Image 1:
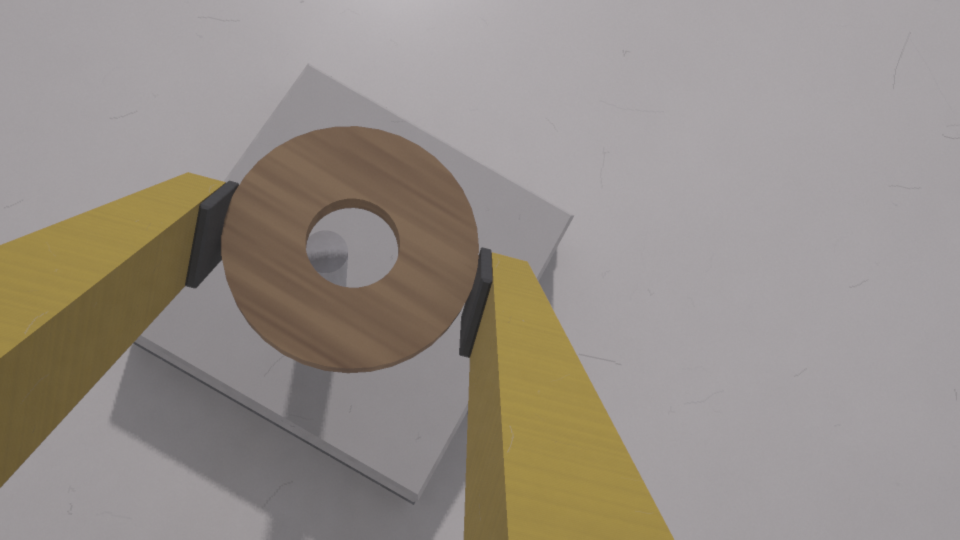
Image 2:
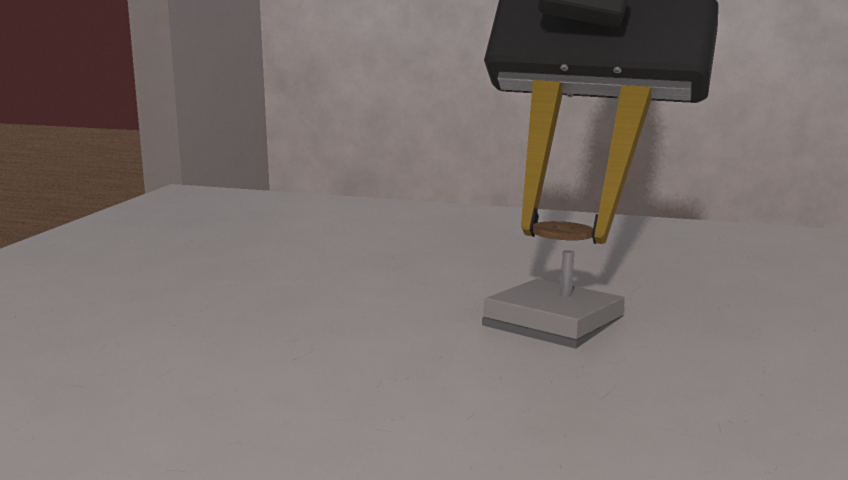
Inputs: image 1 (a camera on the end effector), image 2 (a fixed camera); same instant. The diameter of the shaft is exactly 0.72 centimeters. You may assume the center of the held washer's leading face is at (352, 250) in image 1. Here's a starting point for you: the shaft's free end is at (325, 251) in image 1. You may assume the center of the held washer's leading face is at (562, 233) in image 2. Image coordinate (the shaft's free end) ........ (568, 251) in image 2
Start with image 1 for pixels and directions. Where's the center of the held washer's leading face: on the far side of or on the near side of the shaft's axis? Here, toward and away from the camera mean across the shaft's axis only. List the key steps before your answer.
Image 1: leading end at (352, 250), shaft at (325, 251)
Image 2: leading end at (562, 233), shaft at (568, 251)
Let g be the gap along the axis, d the offset away from image 1's camera, and s the offset to the right in image 1
s ≈ 4.1 mm
In image 1 it looks 0.0 mm out along the axis: 0.3 g + 0.95 d - 0.04 s = 0.0
In image 2 it looks 10.6 mm out along the axis: 0.98 g - 0.22 d - 0.01 s = 10.6
Solving: g = 10.2 mm, d = -3.0 mm
=> Near side
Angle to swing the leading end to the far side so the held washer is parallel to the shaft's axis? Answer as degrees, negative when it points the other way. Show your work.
If it were straight, the held washer would be seen about 18° from end-on
It's seen about 18° from end-on
Its rear end leans 18 - 18 = 0°
=> 0
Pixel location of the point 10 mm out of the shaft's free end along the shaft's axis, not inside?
(324, 231)
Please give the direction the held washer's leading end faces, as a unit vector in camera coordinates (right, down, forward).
[-0.16, 0.29, 0.95]
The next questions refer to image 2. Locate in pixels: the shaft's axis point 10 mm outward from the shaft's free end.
(569, 235)
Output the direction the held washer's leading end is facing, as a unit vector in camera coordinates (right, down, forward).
[-0.04, 0.97, 0.22]
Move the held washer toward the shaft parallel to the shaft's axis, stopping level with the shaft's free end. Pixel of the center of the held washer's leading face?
(561, 250)
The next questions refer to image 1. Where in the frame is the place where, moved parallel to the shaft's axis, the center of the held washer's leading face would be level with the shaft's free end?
(351, 270)
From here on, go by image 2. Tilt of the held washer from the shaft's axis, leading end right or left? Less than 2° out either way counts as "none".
none
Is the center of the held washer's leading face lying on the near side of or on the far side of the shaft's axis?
Far side
